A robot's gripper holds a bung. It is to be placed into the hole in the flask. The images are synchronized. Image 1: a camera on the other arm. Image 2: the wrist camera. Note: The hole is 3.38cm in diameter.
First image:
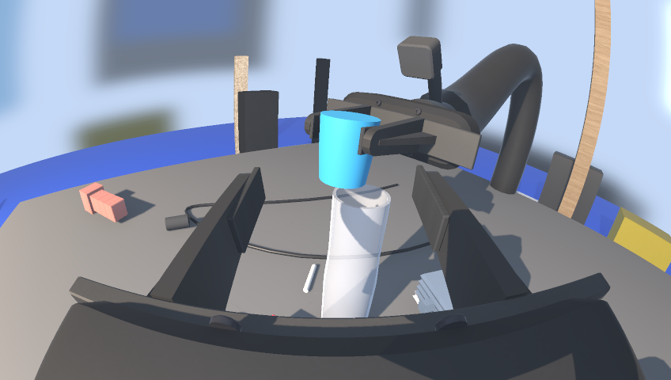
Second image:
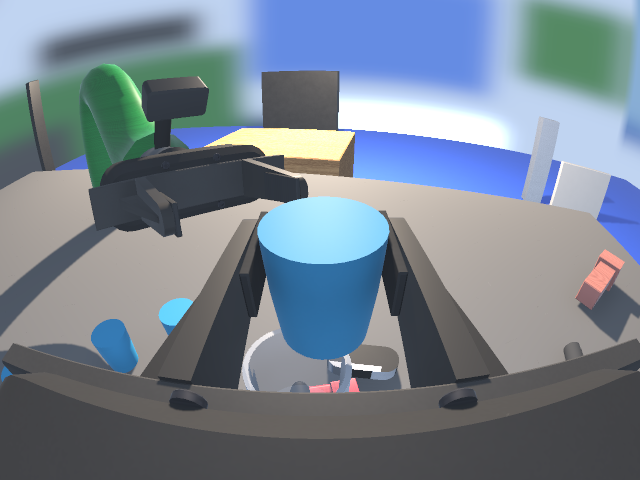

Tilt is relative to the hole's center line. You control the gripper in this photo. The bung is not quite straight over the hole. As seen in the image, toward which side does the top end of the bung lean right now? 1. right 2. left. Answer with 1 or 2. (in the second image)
2

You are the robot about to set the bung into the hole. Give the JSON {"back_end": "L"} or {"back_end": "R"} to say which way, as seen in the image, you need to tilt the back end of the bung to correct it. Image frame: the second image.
{"back_end": "R"}

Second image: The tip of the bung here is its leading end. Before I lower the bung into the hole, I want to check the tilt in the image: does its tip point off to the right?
Yes

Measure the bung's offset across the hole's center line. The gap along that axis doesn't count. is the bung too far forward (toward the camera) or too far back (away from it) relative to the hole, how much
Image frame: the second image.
too far back, 9.4 mm

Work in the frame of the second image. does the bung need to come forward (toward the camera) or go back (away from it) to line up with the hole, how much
forward, 9.4 mm

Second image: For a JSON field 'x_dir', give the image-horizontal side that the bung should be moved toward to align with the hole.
left

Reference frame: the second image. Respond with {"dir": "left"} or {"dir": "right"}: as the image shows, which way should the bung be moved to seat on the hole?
{"dir": "left"}
